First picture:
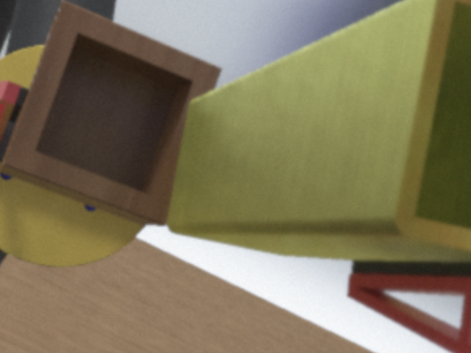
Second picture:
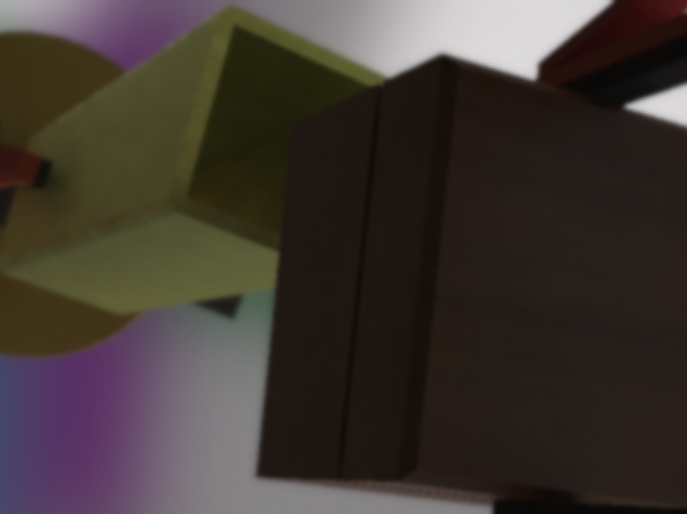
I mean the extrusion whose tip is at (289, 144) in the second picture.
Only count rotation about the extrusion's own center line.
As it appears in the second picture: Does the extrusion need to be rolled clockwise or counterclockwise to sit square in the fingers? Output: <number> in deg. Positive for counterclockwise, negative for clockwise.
-3
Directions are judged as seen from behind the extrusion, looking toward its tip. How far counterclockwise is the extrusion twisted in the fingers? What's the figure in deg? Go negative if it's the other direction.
-3
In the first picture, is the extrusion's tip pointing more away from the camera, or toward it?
Away
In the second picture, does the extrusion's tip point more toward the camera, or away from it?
Toward
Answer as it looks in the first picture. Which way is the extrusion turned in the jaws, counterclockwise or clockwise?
Clockwise
